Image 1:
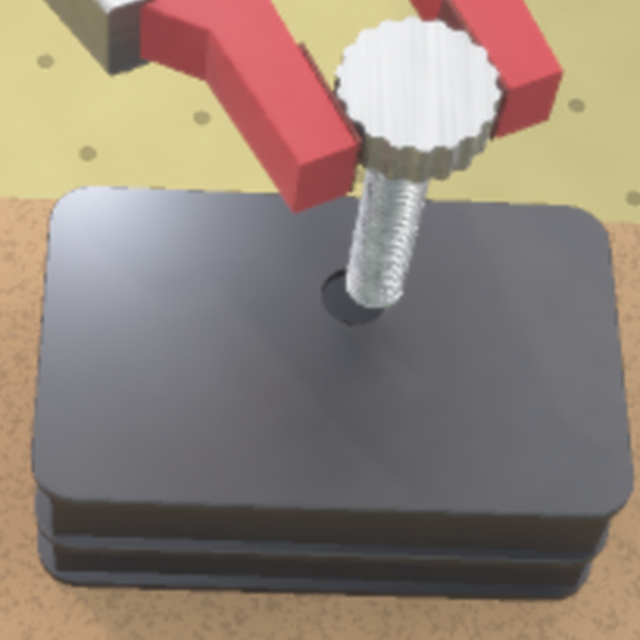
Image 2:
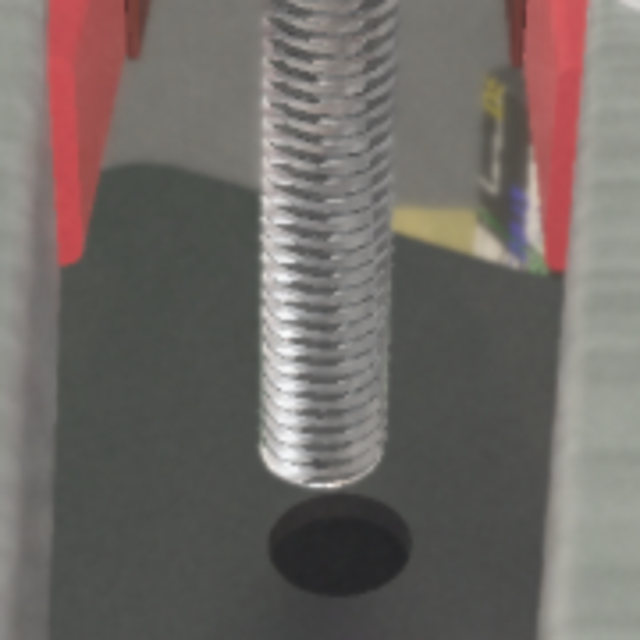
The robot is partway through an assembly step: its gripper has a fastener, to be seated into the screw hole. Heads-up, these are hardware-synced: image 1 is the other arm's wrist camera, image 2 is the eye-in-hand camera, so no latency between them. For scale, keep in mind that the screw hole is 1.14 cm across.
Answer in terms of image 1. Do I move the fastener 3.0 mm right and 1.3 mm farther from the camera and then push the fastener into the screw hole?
Not yet. That move goes the wrong way. Shift the fastener 3.0 mm left and 1.3 mm farther from the camera. Then push it straight in.
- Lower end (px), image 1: (374, 285)
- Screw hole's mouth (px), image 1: (354, 296)
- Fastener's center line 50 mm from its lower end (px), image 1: (410, 116)
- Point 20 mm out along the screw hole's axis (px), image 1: (366, 235)
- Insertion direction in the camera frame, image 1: [-0.07, 0.53, 0.84]
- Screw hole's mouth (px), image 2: (340, 543)
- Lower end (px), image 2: (322, 449)
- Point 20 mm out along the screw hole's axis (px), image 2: (344, 344)
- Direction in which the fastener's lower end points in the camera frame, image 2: [-0.06, 0.88, 0.47]
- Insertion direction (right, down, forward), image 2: [-0.06, 0.88, 0.47]
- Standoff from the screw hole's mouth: 7.2 mm
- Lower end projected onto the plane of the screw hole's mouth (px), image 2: (321, 518)
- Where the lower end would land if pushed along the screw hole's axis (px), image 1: (369, 306)
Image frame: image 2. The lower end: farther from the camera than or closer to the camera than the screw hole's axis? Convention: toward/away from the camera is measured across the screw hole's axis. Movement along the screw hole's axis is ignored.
Farther
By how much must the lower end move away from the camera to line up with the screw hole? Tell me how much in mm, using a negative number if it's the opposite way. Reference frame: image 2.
-2.8
